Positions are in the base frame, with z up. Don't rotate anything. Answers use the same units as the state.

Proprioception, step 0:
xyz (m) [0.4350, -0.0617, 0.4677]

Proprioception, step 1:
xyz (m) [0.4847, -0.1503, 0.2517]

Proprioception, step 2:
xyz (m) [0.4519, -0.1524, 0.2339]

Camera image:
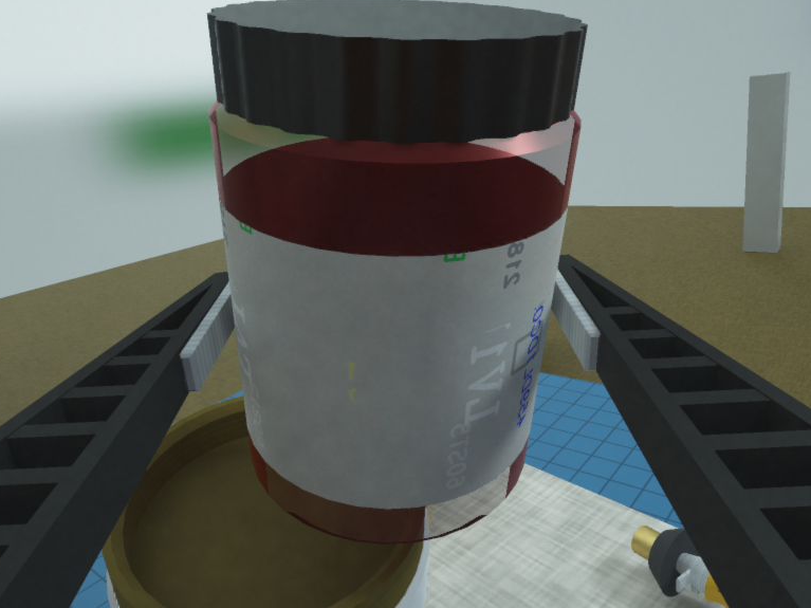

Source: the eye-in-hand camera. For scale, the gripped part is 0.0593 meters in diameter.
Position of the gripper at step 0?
[0.4350, -0.0617, 0.4677]
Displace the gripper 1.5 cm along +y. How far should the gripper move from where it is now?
[0.0000, 0.0150, 0.0000]
